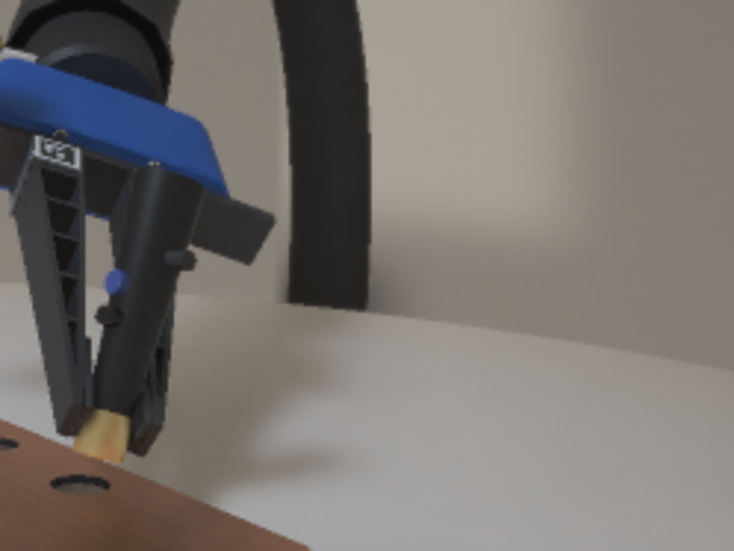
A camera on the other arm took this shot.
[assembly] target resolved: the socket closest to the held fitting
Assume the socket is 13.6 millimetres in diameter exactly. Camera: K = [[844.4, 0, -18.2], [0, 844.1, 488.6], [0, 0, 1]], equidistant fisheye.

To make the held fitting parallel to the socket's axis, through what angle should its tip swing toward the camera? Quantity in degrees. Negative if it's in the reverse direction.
-13
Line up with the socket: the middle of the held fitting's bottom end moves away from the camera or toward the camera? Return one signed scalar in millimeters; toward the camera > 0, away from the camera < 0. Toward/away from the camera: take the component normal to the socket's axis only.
1.9
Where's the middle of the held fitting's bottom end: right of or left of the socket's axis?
right
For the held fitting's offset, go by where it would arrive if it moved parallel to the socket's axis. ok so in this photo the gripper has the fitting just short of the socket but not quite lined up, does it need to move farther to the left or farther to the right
farther to the left
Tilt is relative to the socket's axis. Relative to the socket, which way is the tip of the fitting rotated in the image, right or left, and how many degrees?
Left, 14 degrees
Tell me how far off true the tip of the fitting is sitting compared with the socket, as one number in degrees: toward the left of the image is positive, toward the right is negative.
14°
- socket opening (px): (80, 484)
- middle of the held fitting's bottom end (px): (97, 457)
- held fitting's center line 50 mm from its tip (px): (151, 255)
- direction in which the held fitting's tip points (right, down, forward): [-0.26, 0.96, 0.12]
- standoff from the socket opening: 6.3 mm
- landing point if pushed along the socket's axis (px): (96, 482)
